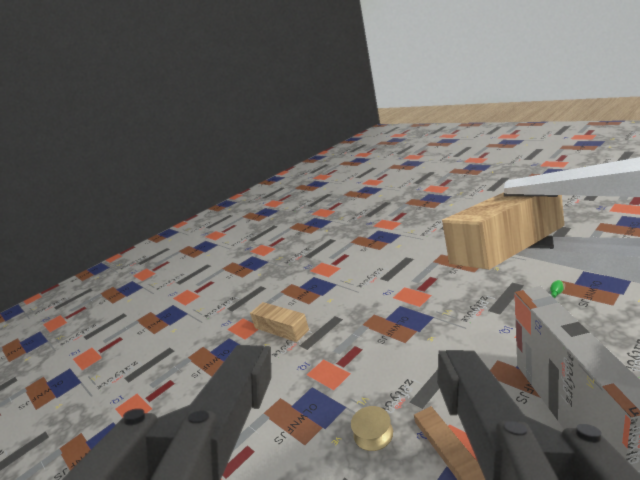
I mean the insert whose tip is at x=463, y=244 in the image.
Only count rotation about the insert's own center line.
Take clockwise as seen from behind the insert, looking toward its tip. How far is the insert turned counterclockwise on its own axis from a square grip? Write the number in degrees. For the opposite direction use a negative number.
-8
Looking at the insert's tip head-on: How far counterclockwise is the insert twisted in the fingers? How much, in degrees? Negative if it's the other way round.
+8
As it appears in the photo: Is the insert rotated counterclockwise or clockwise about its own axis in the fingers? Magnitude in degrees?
8° counterclockwise
